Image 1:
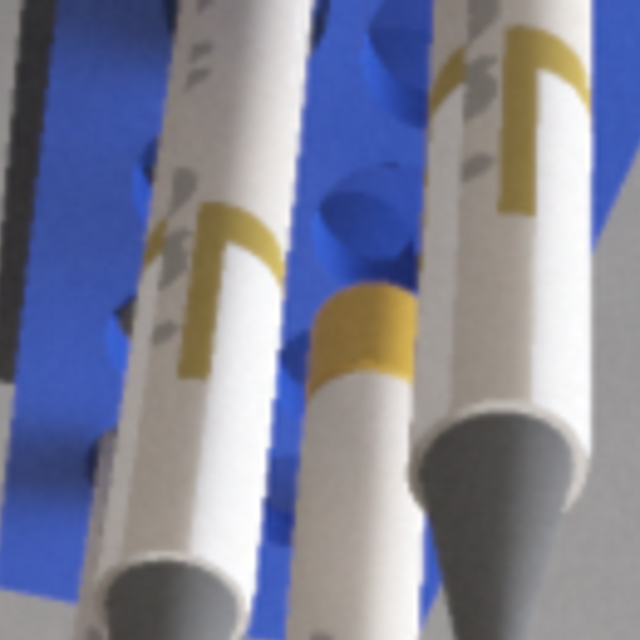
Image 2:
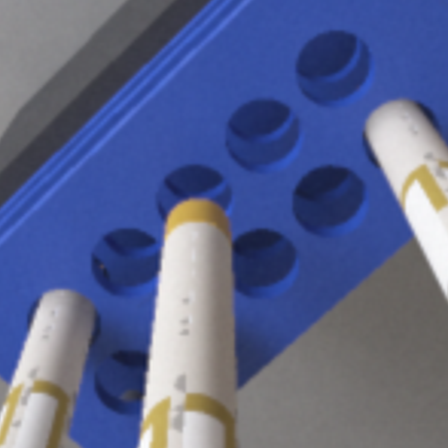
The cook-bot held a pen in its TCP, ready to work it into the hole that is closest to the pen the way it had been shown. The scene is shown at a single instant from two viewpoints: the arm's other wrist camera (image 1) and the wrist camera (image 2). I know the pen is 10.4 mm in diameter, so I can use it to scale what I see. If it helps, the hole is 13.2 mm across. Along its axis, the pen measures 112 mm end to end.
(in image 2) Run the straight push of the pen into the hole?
Yes. It's lined up and straight, so slide it straight in.
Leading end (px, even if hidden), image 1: [371, 326]
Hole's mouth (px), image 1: [386, 232]
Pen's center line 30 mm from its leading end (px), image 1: [353, 597]
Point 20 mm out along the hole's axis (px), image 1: [375, 398]
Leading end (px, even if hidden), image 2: [198, 227]
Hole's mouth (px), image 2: [194, 201]
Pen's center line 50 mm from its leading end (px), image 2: [191, 382]
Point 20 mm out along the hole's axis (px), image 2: [193, 245]
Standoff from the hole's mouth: 11.5 mm
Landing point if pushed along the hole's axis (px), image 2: [199, 202]
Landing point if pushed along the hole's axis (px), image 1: [377, 233]
